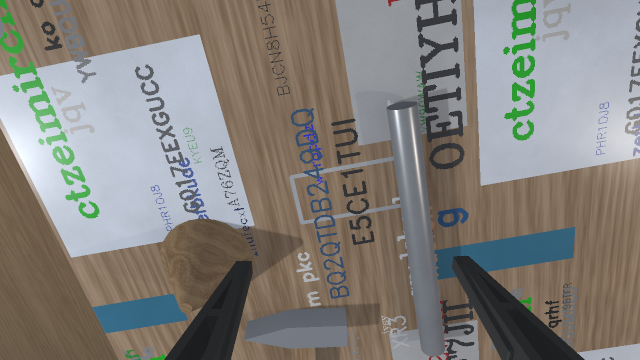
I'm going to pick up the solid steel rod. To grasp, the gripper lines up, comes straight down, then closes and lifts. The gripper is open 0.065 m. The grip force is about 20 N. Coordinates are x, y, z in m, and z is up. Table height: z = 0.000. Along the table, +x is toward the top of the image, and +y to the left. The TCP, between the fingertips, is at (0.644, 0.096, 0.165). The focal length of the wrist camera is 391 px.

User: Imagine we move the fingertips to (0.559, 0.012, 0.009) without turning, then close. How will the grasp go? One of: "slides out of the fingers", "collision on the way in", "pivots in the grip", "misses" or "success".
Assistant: success

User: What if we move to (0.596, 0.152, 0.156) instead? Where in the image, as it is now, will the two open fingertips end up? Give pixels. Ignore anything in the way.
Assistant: (119, 357) and (285, 354)

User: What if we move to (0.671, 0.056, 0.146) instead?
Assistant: (371, 168) and (559, 164)

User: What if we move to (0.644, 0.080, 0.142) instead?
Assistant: (304, 231) and (476, 227)

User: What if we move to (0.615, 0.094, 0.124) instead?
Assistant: (273, 269) and (418, 266)

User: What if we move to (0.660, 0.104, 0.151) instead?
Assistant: (231, 205) and (422, 200)

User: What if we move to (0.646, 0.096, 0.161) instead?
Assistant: (253, 254) and (449, 250)

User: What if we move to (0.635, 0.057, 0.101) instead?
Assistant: (353, 205) and (486, 202)
